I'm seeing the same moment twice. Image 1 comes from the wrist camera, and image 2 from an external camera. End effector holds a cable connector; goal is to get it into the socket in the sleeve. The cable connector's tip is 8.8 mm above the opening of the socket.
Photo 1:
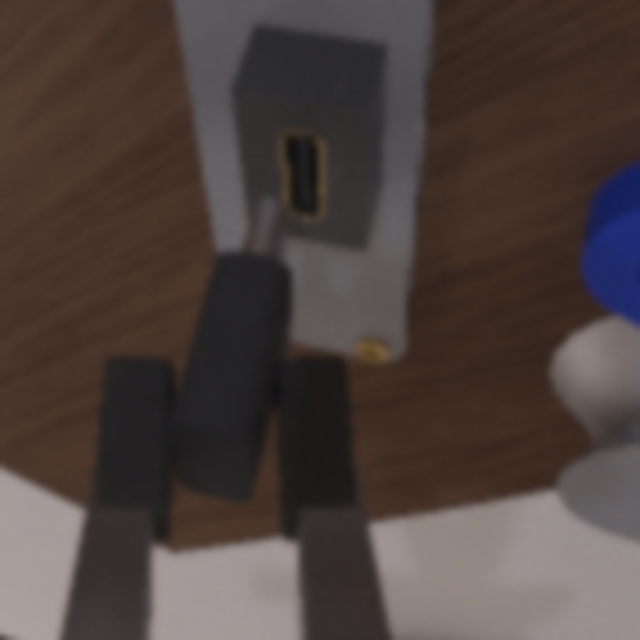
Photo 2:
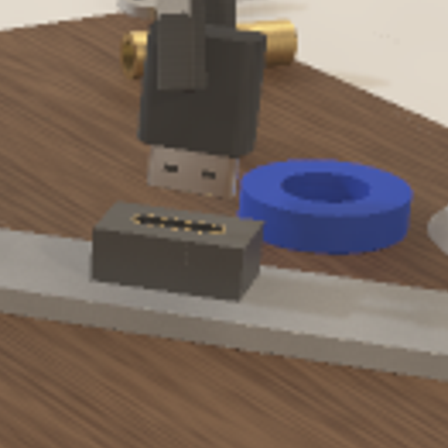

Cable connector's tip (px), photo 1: x=271, y=235
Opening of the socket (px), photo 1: x=303, y=176
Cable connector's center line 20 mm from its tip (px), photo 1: x=237, y=367
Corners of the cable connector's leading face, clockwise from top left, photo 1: x=254, y=194, x=288, y=200, x=286, y=273, x=255, y=267
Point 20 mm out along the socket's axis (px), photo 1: x=266, y=300
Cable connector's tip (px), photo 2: x=190, y=189
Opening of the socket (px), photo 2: x=179, y=224
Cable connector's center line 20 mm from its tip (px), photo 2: x=200, y=96
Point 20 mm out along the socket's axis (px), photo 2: x=186, y=133
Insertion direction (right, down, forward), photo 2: [0.01, 0.88, 0.47]
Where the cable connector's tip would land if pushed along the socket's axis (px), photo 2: x=187, y=229
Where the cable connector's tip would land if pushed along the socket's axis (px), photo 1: x=287, y=183
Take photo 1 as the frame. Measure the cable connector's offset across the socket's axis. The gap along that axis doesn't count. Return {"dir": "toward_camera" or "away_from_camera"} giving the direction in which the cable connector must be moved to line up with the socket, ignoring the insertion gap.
{"dir": "toward_camera"}
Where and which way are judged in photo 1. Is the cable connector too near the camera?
No
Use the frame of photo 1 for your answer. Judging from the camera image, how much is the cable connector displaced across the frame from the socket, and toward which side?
1.9 mm toward the left
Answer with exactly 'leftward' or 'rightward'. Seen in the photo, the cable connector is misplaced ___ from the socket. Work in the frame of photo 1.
leftward
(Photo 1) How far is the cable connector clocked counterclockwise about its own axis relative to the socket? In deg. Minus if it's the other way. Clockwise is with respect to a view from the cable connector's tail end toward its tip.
-3
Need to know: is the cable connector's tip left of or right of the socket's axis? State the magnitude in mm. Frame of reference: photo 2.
1.8 mm right
